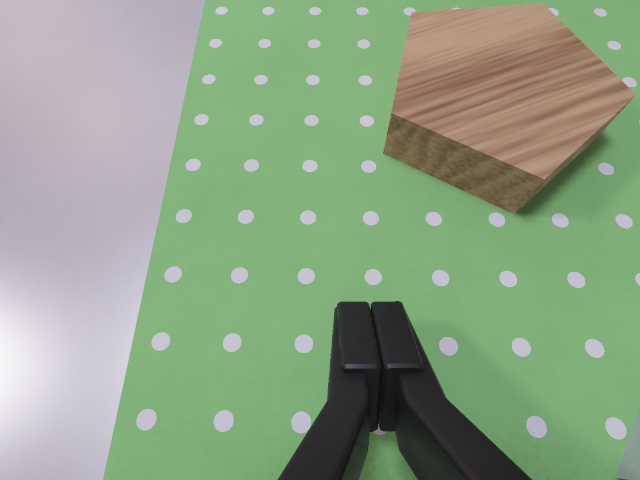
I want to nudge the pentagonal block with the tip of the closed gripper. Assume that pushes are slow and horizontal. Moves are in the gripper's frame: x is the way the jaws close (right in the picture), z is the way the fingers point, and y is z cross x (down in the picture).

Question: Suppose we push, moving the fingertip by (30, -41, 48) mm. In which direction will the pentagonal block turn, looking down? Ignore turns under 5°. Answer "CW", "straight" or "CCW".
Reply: CW
